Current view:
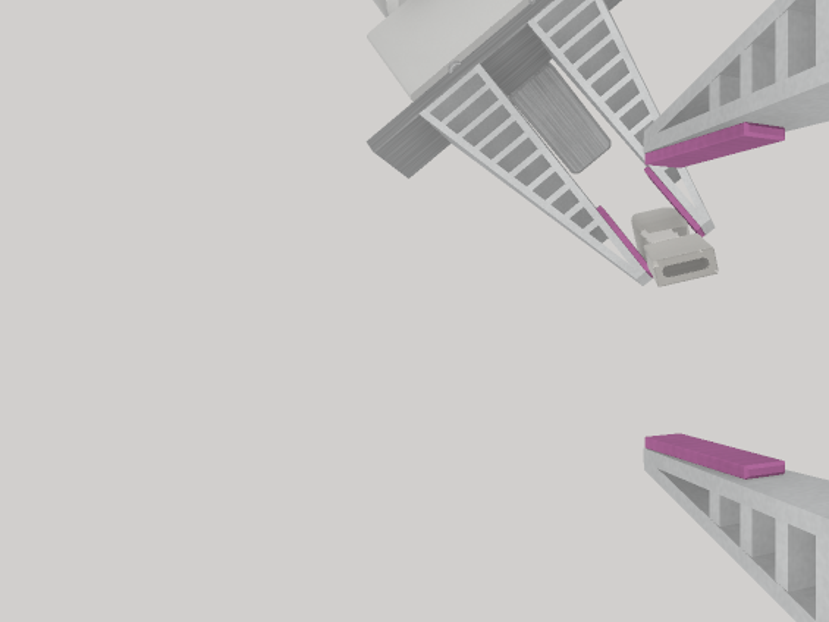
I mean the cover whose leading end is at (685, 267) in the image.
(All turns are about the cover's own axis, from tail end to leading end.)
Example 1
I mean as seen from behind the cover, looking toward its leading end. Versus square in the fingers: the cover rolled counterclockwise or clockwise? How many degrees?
Counterclockwise, 26.6 degrees
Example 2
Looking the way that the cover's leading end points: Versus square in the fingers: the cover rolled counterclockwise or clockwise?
Counterclockwise
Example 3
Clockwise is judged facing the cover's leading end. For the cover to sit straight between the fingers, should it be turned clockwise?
No
